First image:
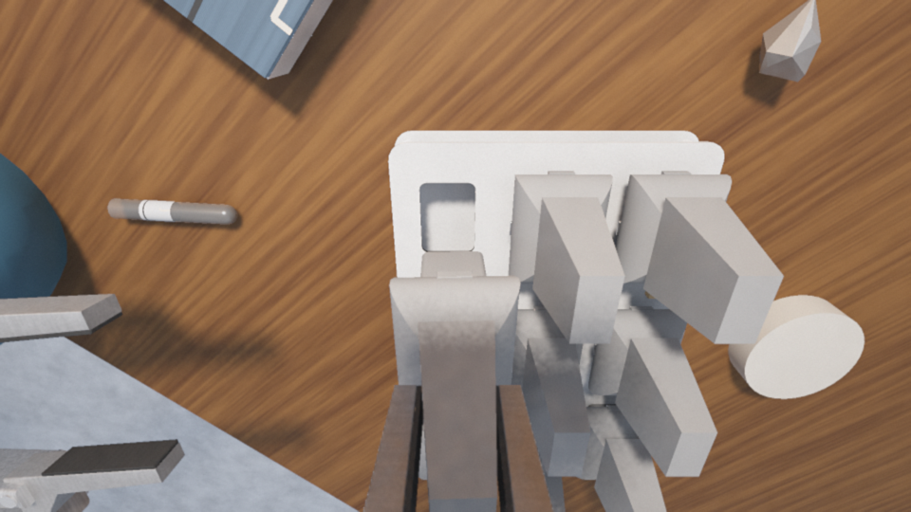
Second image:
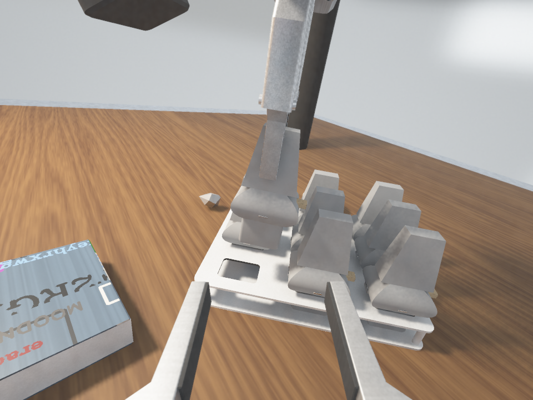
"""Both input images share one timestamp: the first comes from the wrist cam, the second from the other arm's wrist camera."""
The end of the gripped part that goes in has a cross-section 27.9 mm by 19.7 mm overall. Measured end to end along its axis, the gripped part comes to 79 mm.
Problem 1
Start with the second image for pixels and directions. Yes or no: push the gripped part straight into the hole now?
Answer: No. Move the gripped part 11.4 mm left and 1.0 mm toward the camera. Then guide it straight in.

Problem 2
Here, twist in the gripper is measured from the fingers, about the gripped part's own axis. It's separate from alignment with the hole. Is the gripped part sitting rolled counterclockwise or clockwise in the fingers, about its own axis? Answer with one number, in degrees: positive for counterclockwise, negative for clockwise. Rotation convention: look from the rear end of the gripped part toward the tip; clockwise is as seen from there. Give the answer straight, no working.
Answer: 0
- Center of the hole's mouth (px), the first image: [447, 219]
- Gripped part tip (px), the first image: [452, 285]
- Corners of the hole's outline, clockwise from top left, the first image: [418, 182], [476, 182], [474, 252], [421, 252]
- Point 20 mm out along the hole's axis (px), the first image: [446, 242]
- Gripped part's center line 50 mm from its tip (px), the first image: [457, 403]
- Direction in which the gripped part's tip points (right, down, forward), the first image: [-0.03, -0.50, 0.87]
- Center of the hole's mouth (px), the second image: [239, 270]
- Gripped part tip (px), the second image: [259, 238]
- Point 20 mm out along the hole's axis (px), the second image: [242, 248]
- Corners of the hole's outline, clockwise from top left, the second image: [224, 257], [260, 264], [256, 284], [216, 275]
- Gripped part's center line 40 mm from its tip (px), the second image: [270, 187]
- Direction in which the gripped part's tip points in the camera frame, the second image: [-0.18, 0.89, 0.42]
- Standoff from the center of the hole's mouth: 30.4 mm
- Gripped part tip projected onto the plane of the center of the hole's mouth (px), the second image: [254, 271]
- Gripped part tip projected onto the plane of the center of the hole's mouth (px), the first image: [453, 245]

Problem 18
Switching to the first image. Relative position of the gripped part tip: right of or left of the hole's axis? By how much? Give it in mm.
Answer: Right, 2.3 mm

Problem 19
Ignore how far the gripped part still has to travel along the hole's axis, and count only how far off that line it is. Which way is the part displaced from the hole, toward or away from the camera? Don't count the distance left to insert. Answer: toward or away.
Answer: away

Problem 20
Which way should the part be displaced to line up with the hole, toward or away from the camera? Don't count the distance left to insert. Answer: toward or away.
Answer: toward
